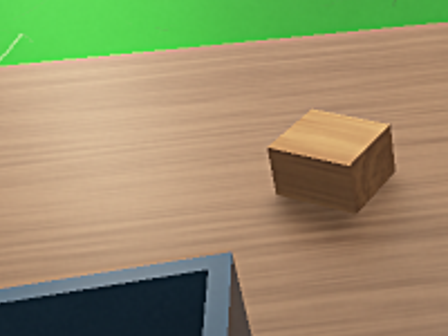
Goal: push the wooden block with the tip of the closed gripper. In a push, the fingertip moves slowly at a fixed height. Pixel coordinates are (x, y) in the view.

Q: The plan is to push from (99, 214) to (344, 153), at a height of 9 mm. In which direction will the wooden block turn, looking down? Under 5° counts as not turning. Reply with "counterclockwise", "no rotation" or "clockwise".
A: clockwise
